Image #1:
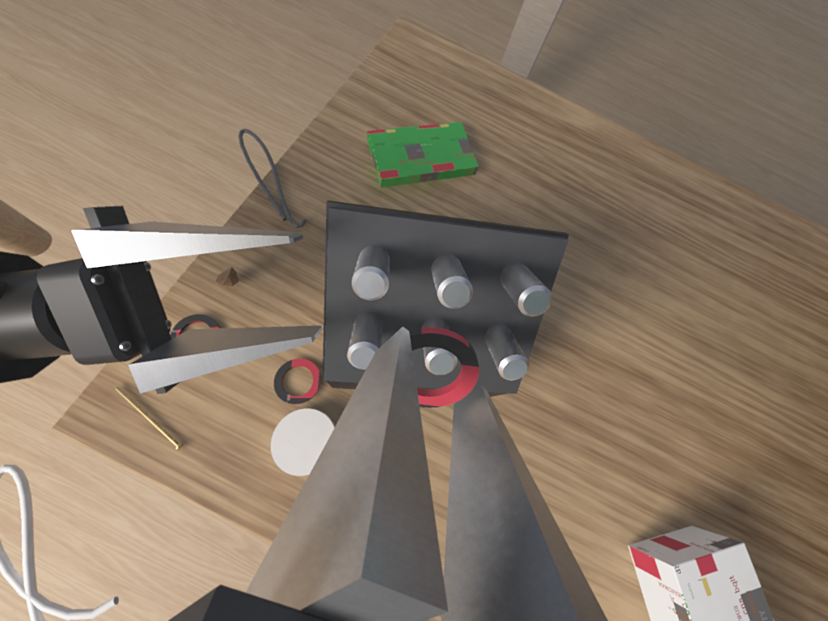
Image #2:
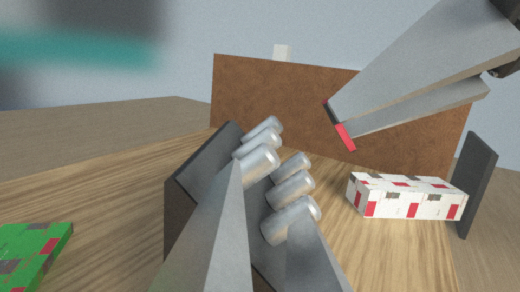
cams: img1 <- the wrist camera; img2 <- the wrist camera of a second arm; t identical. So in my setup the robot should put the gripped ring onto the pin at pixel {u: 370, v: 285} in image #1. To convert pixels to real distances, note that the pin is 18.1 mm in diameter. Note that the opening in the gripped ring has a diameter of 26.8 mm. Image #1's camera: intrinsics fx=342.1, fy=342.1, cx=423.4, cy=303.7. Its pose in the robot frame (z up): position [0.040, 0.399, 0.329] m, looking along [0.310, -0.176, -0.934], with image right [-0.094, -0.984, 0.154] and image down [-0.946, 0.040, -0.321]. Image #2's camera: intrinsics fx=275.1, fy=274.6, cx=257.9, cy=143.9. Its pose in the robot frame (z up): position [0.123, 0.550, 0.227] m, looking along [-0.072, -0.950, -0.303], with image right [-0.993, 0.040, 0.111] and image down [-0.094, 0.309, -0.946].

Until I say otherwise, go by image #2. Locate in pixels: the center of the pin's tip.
(273, 152)
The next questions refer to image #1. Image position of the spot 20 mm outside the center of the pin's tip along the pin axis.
(366, 303)
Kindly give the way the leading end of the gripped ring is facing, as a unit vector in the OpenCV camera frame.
[0.01, -0.51, 0.86]
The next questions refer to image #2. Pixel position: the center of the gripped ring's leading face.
(336, 127)
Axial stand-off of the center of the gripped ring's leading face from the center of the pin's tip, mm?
38 mm
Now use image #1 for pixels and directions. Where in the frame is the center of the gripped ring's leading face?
(429, 366)
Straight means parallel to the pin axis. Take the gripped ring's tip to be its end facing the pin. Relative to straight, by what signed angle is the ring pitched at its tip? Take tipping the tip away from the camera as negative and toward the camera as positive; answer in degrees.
+5°
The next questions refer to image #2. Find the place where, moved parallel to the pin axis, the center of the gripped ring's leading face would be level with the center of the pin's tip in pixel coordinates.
(290, 158)
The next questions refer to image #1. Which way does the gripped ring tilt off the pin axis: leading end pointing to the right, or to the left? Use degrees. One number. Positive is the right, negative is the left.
4
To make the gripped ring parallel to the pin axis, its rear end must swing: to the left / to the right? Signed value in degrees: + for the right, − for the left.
4
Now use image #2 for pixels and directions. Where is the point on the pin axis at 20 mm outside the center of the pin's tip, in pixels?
(300, 133)
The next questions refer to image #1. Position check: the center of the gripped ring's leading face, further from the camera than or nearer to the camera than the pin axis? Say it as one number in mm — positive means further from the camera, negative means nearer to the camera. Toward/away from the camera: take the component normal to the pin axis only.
21
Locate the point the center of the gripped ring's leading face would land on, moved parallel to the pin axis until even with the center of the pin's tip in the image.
(423, 321)
